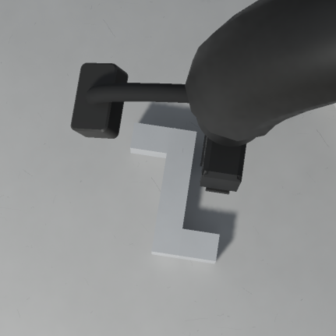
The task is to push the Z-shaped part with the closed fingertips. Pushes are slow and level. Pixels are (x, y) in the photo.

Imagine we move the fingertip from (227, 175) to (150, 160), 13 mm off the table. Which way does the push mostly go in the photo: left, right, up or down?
left

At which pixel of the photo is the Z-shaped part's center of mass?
(174, 192)

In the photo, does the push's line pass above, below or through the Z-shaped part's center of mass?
Above it

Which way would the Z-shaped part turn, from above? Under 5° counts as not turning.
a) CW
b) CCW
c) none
b
